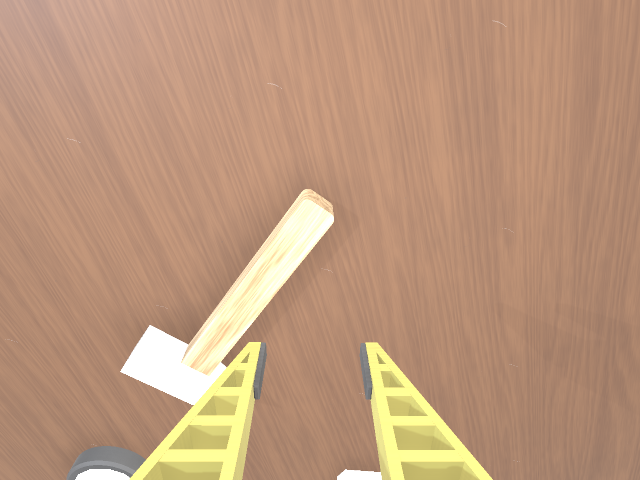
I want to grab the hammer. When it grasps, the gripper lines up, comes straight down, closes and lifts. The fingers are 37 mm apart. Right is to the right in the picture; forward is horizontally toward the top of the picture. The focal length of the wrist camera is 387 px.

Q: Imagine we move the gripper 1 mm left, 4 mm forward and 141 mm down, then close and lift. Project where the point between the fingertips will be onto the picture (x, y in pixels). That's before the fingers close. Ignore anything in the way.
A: [313, 208]

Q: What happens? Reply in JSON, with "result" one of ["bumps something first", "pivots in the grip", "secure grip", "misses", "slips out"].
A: {"result": "misses"}
